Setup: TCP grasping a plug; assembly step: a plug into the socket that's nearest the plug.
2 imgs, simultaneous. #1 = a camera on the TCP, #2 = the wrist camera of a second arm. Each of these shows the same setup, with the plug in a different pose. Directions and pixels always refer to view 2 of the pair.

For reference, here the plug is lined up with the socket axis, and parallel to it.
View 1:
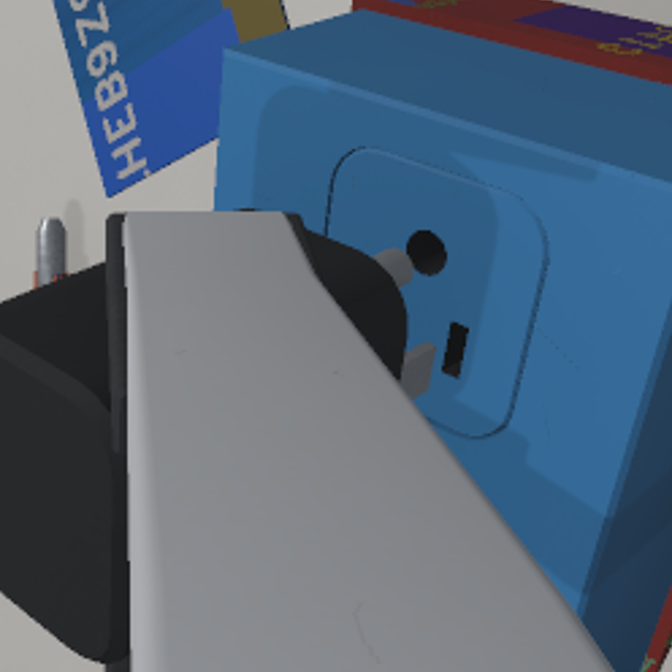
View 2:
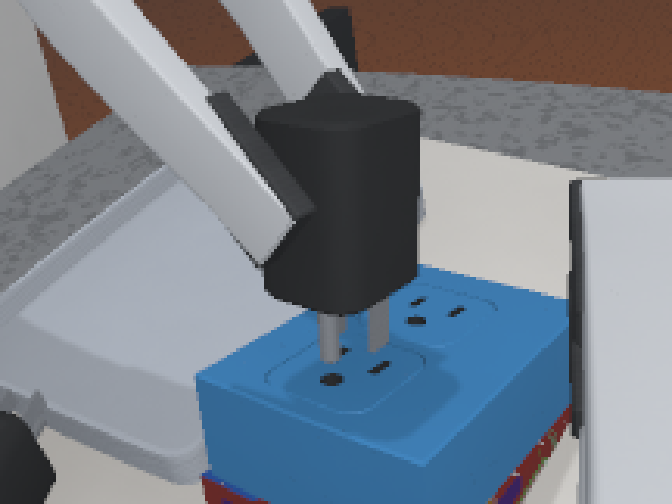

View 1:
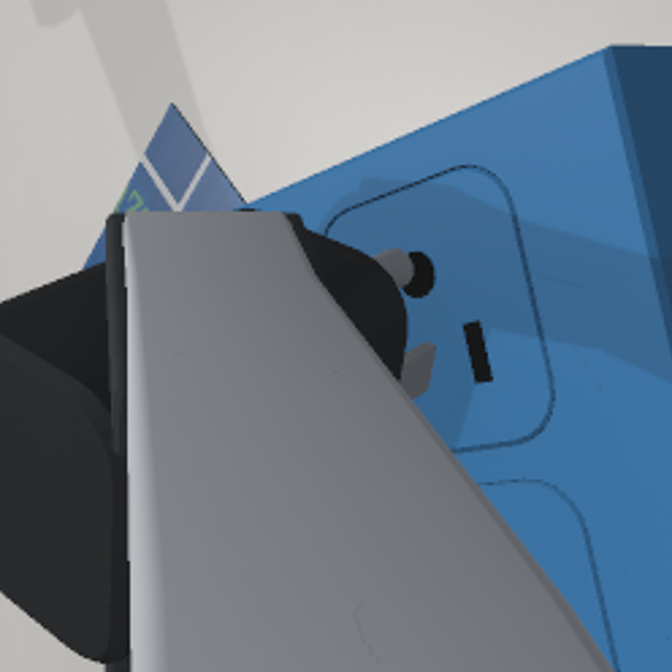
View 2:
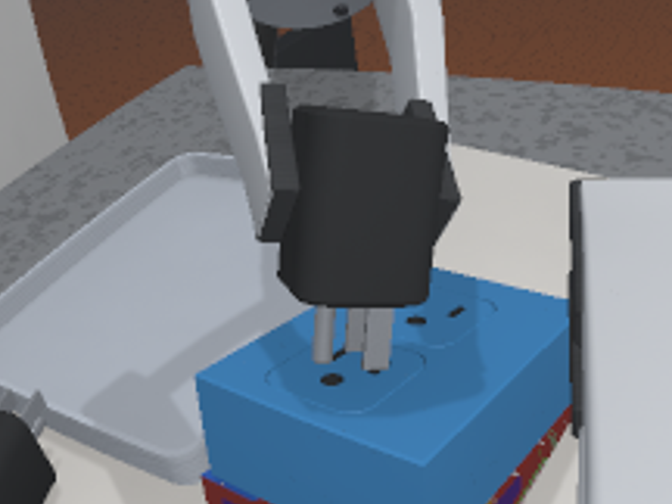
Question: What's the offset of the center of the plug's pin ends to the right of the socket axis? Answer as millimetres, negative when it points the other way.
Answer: 0
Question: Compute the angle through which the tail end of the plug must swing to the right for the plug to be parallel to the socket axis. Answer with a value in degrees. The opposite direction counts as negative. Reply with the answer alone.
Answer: -7
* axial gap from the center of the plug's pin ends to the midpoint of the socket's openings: 4 mm
